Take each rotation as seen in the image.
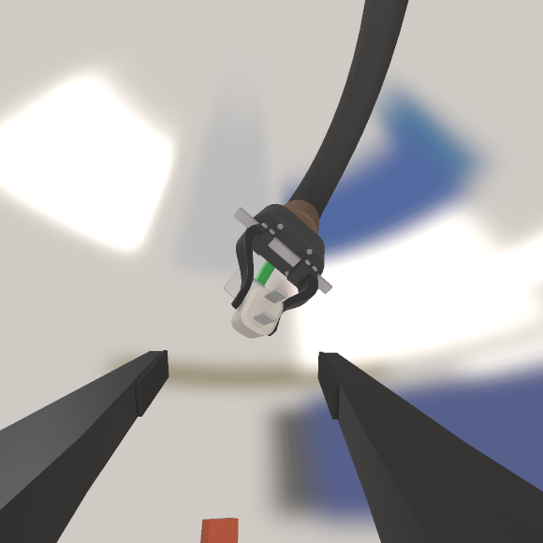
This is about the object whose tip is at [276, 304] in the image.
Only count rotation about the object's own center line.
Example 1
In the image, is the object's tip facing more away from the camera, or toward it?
Toward
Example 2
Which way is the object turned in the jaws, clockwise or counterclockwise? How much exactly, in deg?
8 degrees counterclockwise
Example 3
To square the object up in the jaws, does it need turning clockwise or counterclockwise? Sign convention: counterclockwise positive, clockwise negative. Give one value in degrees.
-8
